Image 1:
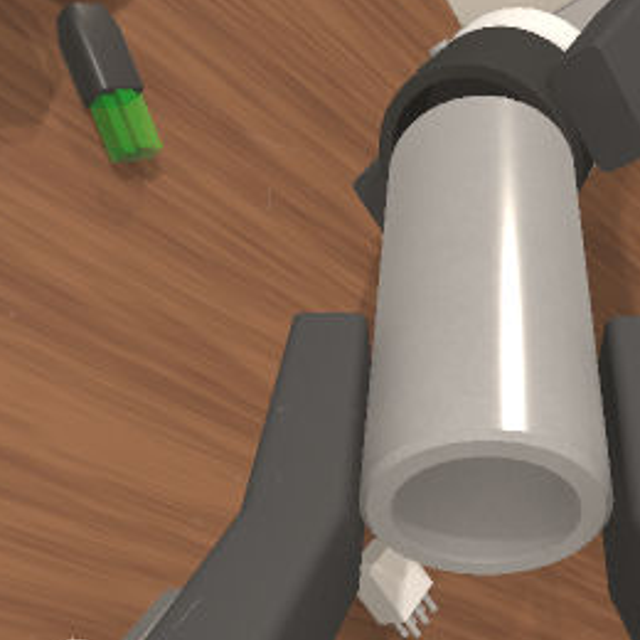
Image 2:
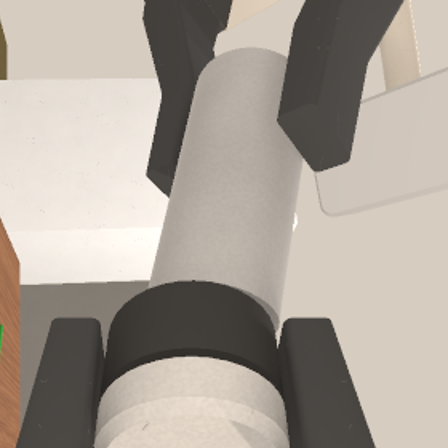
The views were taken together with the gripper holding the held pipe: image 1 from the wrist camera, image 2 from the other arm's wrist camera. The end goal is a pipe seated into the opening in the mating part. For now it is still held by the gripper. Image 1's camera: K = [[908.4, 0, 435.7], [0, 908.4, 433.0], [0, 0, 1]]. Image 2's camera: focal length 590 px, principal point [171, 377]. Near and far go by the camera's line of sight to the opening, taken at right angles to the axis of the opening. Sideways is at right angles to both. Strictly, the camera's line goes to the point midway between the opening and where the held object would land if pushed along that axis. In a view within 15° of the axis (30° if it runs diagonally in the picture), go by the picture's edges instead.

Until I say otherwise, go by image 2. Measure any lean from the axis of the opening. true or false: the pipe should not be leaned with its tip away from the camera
true
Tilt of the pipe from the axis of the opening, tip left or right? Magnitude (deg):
11 degrees left
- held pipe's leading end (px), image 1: [481, 179]
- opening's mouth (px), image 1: [473, 168]
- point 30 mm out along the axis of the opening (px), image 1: [401, 260]
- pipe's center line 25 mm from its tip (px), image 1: [482, 293]
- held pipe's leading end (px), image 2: [211, 316]
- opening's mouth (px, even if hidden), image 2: [191, 343]
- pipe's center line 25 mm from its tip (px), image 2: [230, 216]
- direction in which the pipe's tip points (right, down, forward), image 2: [-0.19, 0.92, -0.35]
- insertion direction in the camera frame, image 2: [-0.02, 0.76, -0.65]
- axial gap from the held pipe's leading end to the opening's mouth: 7 mm
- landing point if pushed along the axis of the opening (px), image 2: [211, 341]
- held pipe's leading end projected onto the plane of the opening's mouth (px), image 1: [495, 160]
